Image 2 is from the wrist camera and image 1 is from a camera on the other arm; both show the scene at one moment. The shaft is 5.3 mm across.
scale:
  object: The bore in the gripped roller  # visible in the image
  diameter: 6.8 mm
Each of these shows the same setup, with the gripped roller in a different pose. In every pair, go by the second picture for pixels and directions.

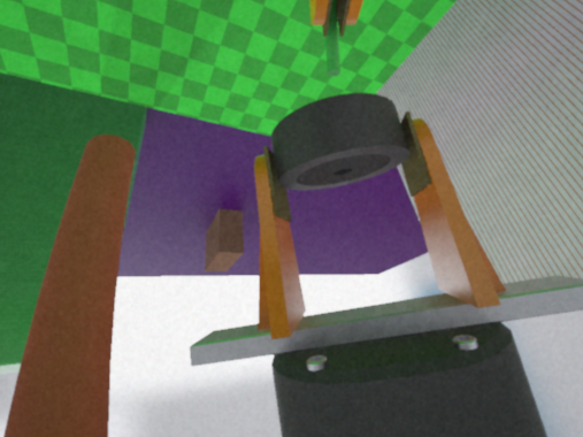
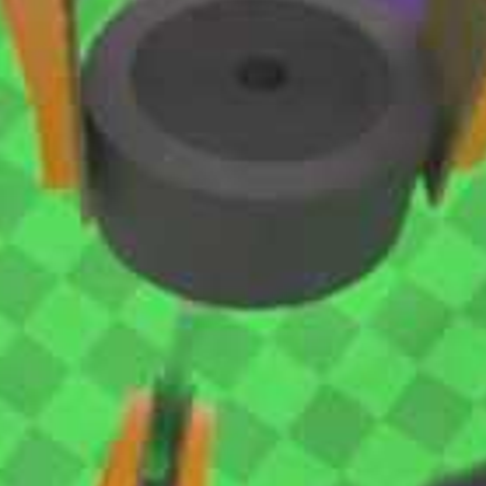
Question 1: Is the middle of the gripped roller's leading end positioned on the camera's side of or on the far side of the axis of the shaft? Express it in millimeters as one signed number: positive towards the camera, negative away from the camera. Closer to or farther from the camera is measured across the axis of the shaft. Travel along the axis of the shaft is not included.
+7
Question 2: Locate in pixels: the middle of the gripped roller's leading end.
[246, 197]

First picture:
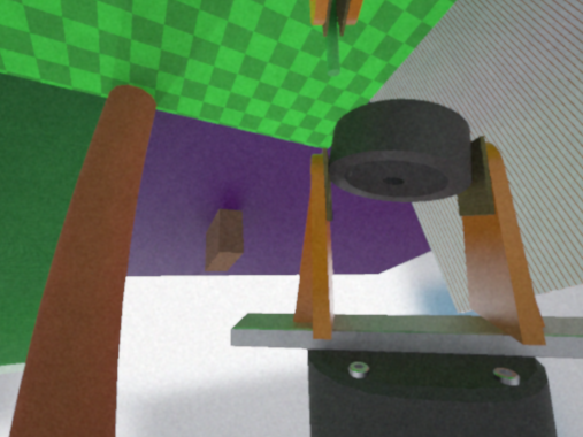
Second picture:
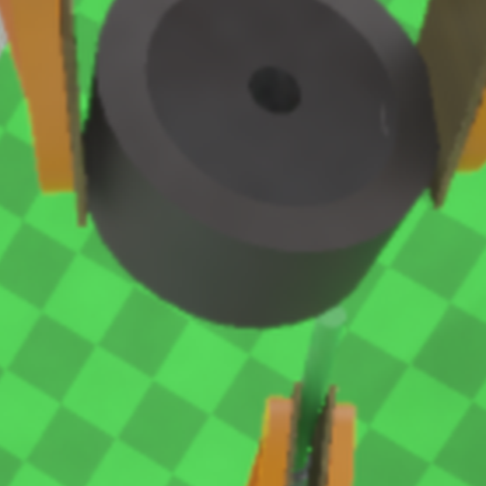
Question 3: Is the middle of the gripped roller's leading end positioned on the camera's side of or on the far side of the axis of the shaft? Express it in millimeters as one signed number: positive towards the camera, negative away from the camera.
+11
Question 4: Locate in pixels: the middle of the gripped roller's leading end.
[234, 190]

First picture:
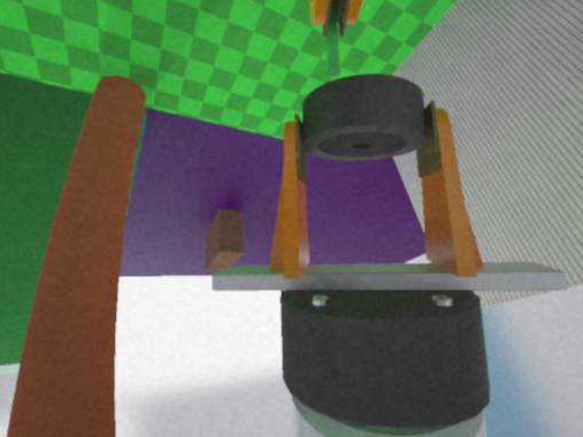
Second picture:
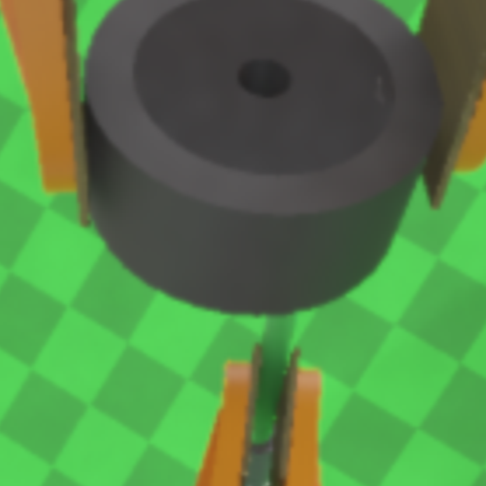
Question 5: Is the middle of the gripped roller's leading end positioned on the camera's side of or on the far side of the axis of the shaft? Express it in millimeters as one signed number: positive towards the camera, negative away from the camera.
+3
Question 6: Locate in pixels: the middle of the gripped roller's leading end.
[242, 196]

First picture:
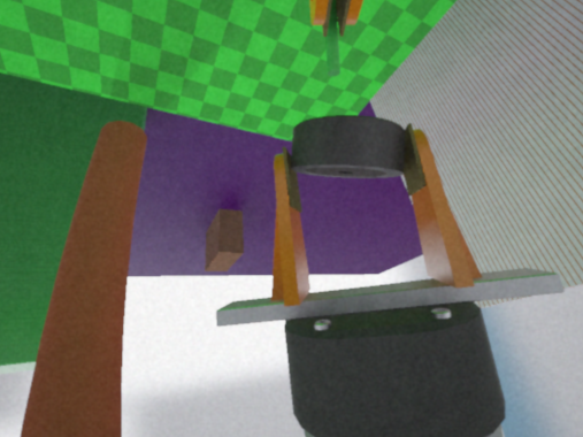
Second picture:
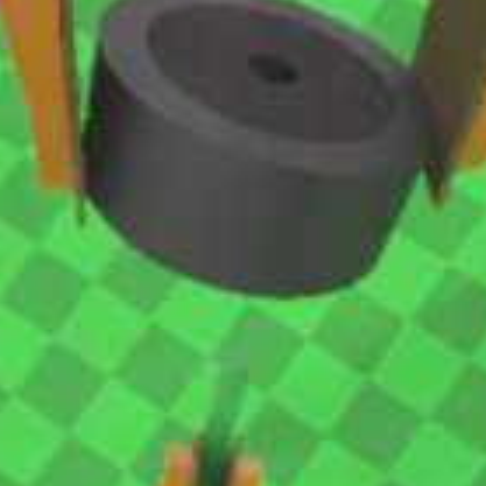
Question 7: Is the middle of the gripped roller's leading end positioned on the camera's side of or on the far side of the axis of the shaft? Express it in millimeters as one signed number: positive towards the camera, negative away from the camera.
-6
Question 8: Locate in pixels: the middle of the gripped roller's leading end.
[234, 200]

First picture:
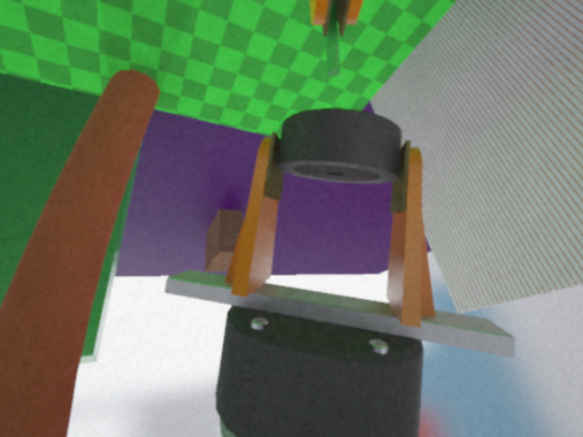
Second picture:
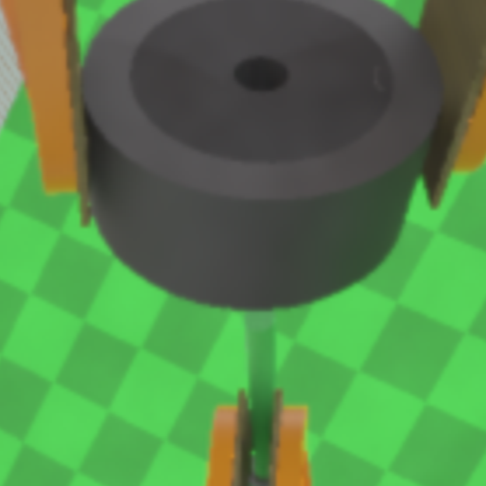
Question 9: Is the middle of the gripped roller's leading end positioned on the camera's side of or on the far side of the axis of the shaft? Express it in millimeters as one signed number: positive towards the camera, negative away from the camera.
+1
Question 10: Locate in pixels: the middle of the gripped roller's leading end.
[246, 197]

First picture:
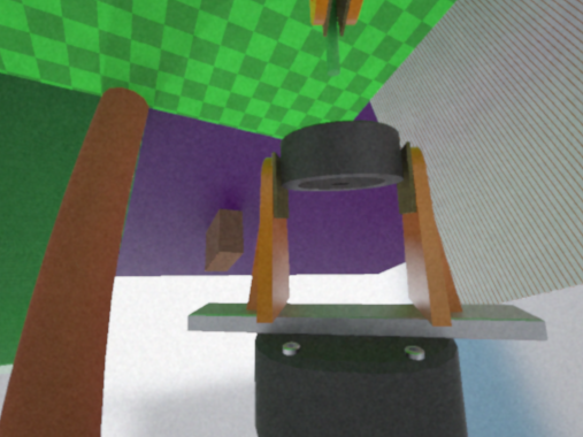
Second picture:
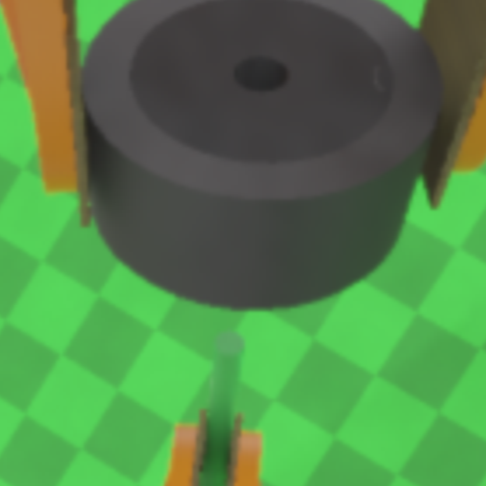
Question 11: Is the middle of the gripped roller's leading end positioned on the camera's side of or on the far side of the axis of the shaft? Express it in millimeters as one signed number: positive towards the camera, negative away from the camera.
0
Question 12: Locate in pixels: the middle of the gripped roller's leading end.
[246, 197]
